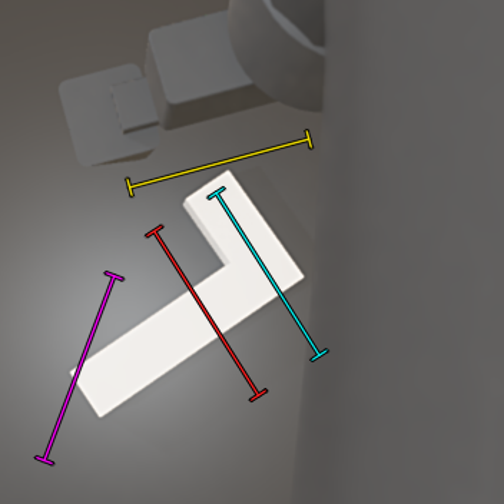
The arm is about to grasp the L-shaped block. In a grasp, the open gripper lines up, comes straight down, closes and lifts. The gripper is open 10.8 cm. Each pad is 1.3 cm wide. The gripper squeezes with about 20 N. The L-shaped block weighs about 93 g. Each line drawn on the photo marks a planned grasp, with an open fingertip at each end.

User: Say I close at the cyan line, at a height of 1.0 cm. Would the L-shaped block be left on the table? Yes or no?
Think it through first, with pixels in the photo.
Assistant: Open fingertips: (216, 193) and (319, 355)
Way in: a finger hits the L-shaped block at (226, 184).
Answer: Yes
